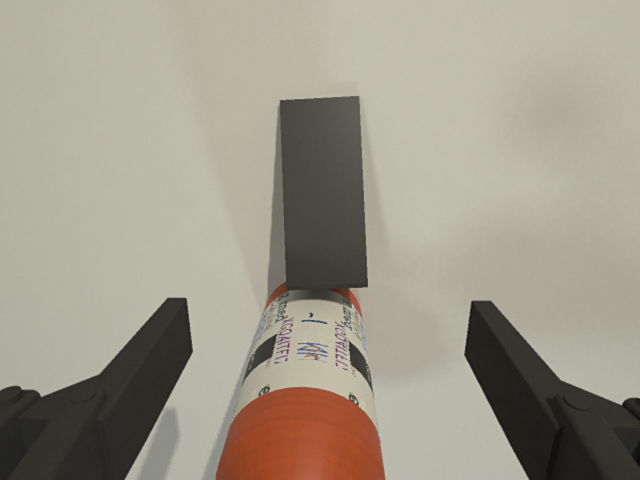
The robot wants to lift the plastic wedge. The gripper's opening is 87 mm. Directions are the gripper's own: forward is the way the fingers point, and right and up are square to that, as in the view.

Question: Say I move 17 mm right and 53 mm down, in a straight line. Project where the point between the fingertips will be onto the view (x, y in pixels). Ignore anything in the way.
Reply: (374, 458)

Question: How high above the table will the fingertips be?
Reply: 89 mm

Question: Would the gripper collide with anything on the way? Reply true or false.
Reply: true
